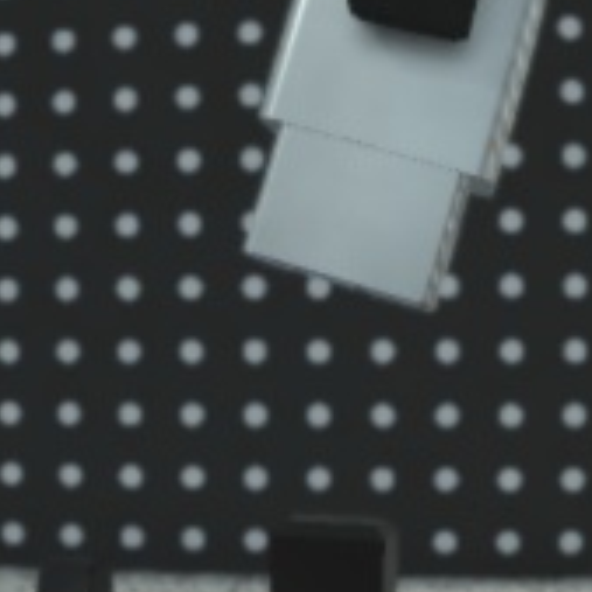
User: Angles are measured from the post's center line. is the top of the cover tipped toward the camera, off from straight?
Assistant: no
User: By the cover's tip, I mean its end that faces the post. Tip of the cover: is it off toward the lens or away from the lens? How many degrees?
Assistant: Toward the lens, 3°
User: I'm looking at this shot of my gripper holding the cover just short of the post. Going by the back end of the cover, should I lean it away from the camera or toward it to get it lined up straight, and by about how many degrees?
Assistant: Toward the camera, 3°
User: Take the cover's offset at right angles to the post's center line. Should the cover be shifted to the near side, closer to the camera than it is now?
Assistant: No
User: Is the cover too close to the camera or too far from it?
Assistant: Too close
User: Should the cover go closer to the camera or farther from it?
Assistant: Farther
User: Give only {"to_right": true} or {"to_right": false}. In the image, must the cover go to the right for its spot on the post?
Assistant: {"to_right": false}
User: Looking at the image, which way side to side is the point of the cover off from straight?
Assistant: Left
